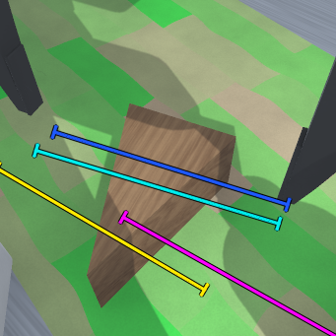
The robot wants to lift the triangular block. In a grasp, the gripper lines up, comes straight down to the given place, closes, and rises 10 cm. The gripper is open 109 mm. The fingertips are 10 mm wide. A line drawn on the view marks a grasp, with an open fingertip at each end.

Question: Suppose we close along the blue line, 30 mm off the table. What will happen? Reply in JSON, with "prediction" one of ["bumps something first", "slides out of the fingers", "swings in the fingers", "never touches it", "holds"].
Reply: {"prediction": "holds"}
